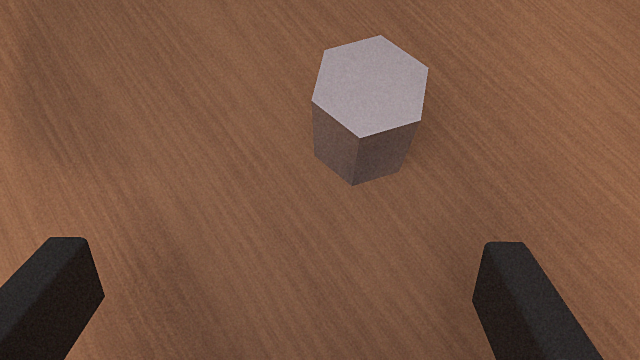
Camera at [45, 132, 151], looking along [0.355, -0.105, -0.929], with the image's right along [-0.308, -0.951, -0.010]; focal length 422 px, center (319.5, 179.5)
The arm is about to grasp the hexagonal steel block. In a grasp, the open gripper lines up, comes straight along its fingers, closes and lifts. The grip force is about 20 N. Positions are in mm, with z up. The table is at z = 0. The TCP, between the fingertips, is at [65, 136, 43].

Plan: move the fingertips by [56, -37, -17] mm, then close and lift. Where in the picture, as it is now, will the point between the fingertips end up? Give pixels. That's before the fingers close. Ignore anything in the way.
[347, 90]

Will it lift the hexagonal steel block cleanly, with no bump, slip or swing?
Yes
